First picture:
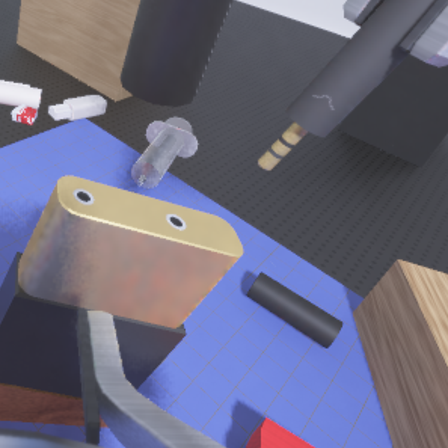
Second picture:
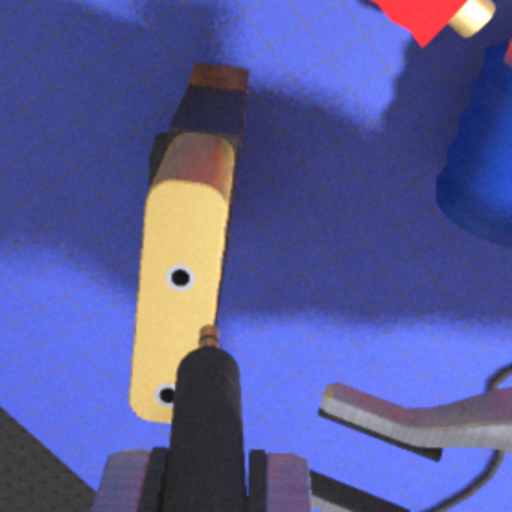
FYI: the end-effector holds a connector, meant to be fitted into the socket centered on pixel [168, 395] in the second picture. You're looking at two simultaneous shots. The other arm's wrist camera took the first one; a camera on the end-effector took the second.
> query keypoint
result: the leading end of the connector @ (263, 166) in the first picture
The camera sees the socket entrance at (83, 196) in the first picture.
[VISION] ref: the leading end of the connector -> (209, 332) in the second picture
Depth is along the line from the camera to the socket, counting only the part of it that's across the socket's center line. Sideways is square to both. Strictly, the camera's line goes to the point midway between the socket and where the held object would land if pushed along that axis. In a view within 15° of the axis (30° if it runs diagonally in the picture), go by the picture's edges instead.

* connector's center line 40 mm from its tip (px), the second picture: (205, 488)
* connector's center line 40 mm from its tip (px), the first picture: (406, 17)
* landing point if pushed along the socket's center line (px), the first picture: (200, 246)
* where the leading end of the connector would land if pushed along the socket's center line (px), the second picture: (220, 259)
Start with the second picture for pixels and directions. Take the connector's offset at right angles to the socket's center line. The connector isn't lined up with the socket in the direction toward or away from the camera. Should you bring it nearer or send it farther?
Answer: Farther
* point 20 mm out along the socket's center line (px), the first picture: (114, 139)
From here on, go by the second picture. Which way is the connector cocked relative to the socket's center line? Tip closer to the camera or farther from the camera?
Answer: farther
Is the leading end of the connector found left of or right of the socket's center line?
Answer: right
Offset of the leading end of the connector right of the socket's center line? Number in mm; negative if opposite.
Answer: +5.4
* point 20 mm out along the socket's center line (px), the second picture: (154, 456)
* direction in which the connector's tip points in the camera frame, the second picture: [-0.04, -0.24, 0.97]
